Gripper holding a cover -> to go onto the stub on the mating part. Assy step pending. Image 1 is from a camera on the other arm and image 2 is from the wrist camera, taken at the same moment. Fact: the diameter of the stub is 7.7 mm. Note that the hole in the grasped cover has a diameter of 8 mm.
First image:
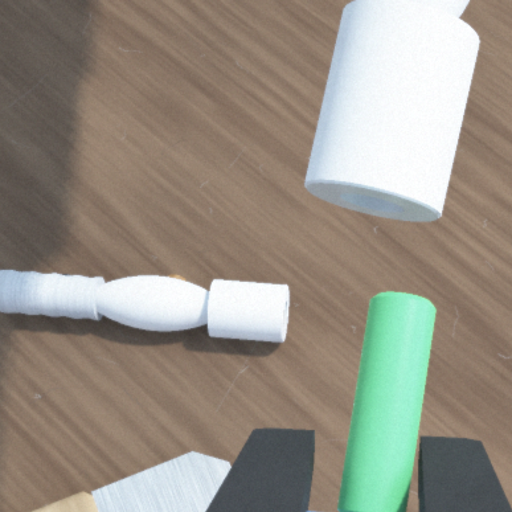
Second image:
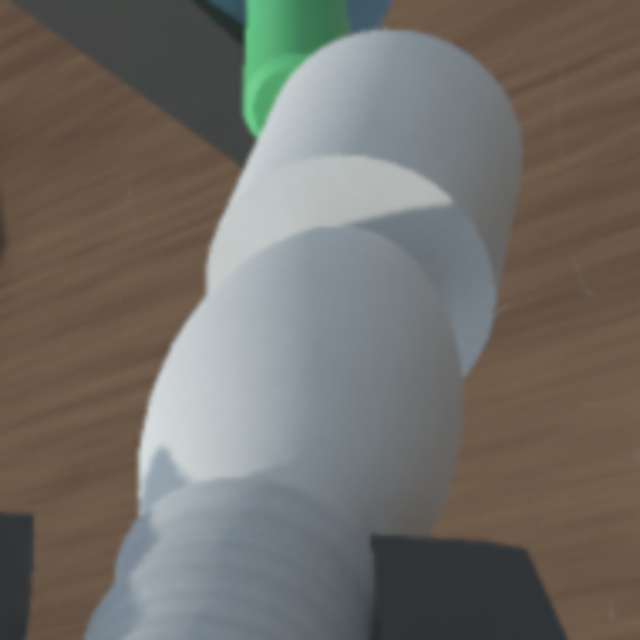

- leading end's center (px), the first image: (372, 203)
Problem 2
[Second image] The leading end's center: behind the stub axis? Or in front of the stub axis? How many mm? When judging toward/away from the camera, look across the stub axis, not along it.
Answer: in front, 2 mm
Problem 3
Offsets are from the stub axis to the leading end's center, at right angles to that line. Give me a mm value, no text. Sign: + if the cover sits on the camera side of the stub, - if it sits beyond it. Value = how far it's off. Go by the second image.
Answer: 2
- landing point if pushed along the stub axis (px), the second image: (388, 80)
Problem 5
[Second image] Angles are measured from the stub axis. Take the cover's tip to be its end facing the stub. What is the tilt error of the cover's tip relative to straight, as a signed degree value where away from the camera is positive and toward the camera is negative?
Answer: +2°
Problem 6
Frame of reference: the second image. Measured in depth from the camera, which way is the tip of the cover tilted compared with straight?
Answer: Away from the camera
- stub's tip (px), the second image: (297, 108)
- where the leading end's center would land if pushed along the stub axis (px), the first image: (356, 300)
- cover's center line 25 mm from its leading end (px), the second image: (340, 318)
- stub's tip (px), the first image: (403, 299)
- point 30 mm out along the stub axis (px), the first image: (440, 57)
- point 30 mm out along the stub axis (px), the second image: (298, 309)
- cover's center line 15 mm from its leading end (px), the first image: (399, 81)
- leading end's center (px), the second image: (394, 152)
